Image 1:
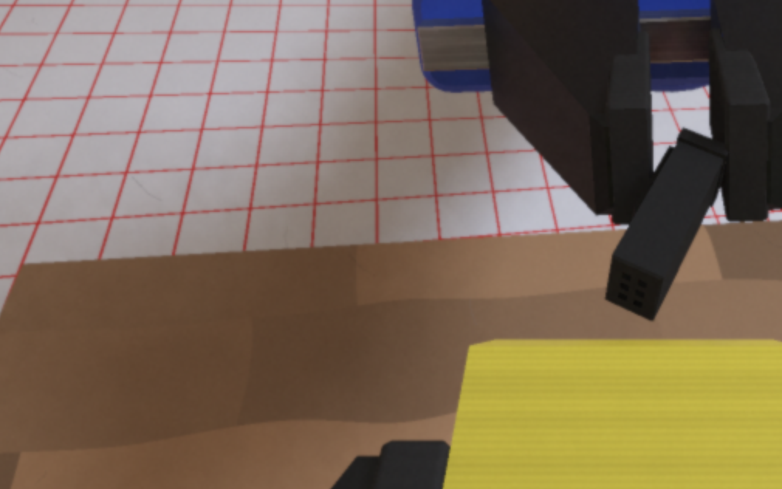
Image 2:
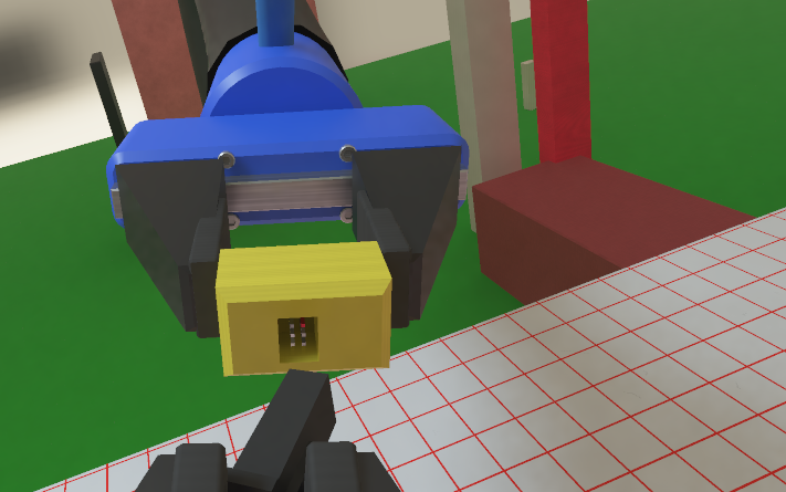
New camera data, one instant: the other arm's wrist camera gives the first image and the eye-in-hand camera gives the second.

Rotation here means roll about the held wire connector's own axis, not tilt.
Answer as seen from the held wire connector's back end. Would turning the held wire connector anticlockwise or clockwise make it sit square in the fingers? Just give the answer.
clockwise
